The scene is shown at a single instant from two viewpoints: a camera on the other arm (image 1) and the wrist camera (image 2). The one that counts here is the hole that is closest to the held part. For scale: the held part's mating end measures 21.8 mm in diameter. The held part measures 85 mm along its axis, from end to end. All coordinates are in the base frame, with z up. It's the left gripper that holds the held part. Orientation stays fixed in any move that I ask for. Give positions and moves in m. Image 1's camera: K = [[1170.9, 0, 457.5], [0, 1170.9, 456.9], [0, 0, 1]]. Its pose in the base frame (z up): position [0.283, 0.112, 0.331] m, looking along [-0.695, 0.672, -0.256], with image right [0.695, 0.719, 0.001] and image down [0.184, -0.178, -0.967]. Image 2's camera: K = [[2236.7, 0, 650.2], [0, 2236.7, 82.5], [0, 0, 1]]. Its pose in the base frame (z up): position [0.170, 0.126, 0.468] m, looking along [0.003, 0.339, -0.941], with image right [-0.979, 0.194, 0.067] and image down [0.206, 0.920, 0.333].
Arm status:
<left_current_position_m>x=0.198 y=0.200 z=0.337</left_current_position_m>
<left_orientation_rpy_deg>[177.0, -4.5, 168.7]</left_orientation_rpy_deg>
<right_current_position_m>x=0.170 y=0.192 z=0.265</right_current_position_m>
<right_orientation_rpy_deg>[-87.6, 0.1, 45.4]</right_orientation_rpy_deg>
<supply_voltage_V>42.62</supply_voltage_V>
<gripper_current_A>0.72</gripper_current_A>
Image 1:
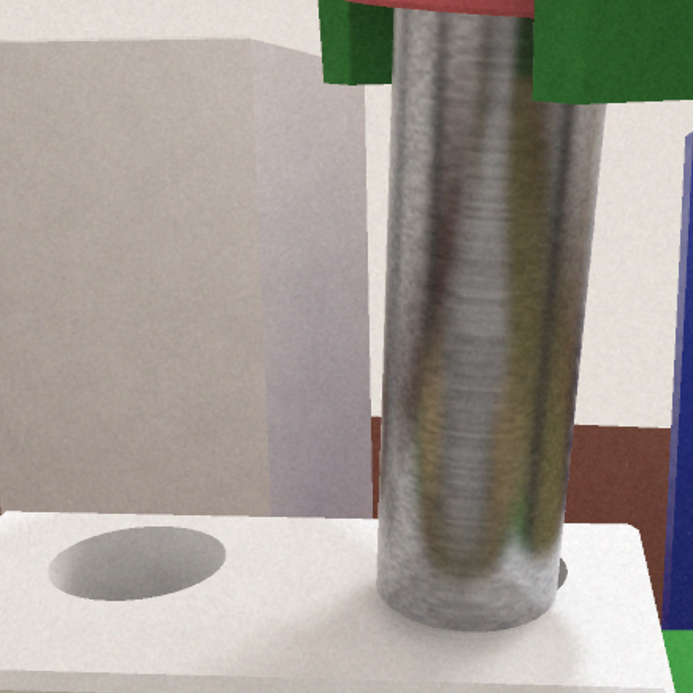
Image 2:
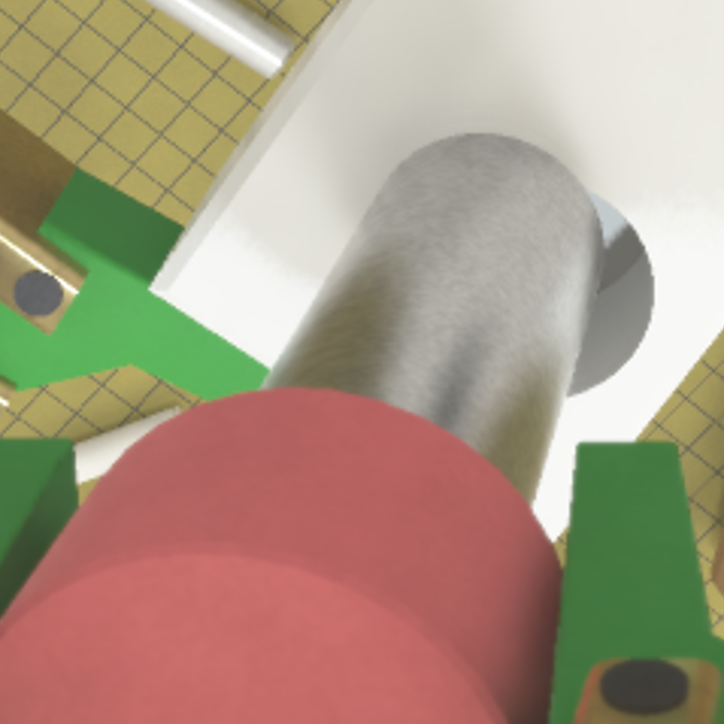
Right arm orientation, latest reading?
[-87.6, 0.1, 45.4]
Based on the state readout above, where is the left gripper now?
x=0.198 y=0.200 z=0.337
